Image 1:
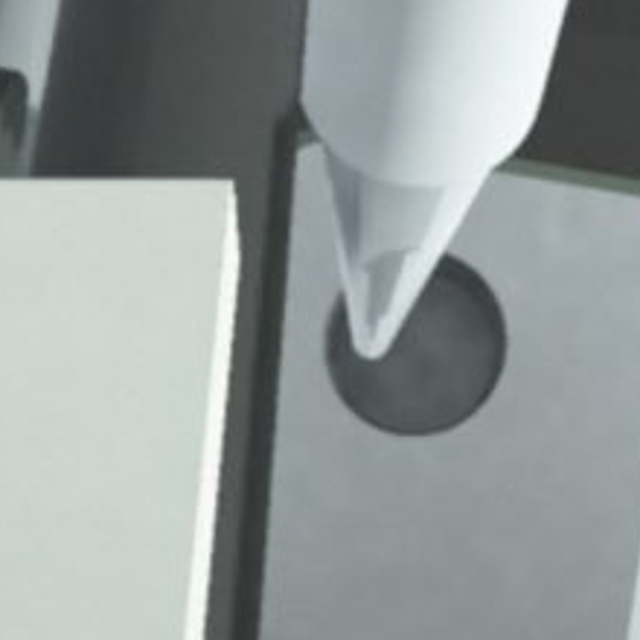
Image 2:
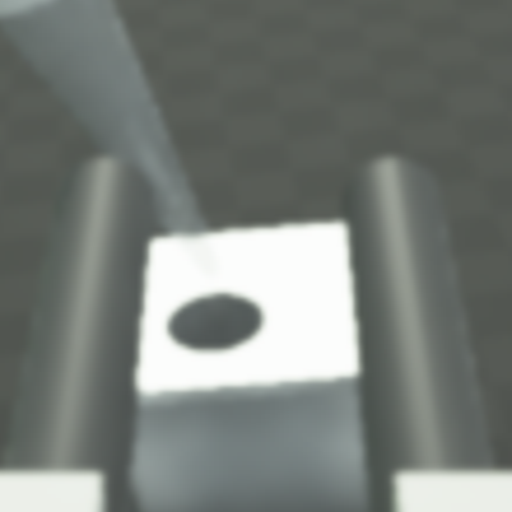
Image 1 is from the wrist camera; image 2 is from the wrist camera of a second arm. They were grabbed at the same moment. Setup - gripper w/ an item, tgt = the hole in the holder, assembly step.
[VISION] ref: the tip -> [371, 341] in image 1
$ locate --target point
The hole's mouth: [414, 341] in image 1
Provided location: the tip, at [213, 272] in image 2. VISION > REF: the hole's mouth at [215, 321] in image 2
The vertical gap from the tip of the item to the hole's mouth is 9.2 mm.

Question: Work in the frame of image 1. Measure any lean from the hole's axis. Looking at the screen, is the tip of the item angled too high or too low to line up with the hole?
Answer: Too low
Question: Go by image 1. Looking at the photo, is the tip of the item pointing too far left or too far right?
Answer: It's pointing too far left.
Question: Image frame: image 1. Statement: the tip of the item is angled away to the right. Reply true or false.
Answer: false
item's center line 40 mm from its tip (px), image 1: [421, 66]
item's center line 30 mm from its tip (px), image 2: [83, 54]
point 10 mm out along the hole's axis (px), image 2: [206, 253]
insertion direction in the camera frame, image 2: [0.09, 0.80, 0.59]
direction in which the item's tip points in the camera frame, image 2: [0.43, 0.74, 0.53]
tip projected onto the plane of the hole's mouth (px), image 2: [221, 335]
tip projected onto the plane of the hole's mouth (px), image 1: [373, 344]
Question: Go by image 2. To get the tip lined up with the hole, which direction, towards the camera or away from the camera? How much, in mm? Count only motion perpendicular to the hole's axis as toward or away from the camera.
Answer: away, 3 mm
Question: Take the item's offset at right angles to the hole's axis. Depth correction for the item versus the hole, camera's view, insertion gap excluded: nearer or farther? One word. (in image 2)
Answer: farther
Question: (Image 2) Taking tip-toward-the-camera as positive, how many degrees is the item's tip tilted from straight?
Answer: 3.0 degrees
